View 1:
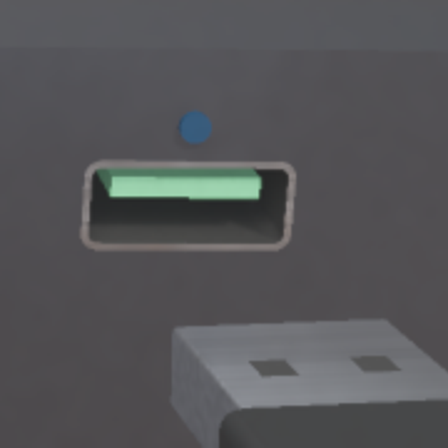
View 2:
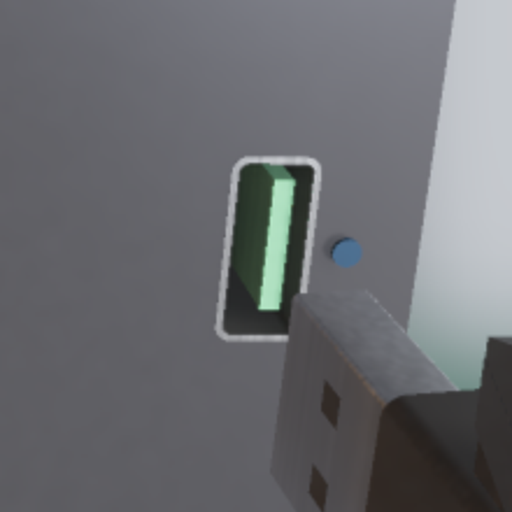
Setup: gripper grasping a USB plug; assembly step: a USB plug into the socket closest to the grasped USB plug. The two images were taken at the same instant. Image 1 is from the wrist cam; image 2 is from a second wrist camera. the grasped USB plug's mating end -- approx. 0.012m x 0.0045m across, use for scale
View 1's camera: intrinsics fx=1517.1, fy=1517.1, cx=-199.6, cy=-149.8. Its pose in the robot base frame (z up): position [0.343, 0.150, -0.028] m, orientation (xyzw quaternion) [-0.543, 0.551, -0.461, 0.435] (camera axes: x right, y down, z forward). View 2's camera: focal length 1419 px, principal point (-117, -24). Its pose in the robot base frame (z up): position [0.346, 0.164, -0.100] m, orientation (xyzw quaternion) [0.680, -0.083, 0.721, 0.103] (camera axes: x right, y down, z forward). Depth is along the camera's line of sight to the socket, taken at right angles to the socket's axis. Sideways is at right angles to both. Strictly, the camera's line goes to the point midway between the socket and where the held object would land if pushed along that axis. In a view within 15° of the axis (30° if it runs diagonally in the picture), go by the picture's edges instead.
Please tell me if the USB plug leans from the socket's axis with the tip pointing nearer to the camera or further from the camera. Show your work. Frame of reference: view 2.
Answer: Tip at (316, 381)
10 mm back along its center line: (404, 496)
If it were straight, that would be at (385, 488)
The difference has a component of 17.8 px further from the camera
At about 16.76 px/mm, that's 17.8 / 16.76 = 1.1 mm
Its rear end leans asin(1.1 / 10) = 6° that way, so its tip points nearer to the camera
Answer: Nearer
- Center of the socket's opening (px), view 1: (188, 205)
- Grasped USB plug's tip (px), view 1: (278, 361)
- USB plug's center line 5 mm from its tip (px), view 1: (317, 403)
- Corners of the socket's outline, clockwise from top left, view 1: (92, 167), (289, 168), (282, 243), (87, 242)
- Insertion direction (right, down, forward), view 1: [-0.03, -0.20, 0.98]
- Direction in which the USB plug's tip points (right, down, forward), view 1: [-0.09, -0.09, 0.99]
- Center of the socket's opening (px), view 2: (267, 250)
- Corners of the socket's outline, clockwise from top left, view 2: (239, 162), (315, 163), (294, 334), (221, 334)
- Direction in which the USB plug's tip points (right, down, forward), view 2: [-0.16, -0.31, 0.94]
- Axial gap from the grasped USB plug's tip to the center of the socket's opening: 15.3 mm
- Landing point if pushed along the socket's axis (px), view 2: (237, 259)
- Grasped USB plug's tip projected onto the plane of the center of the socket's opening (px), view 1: (196, 235)
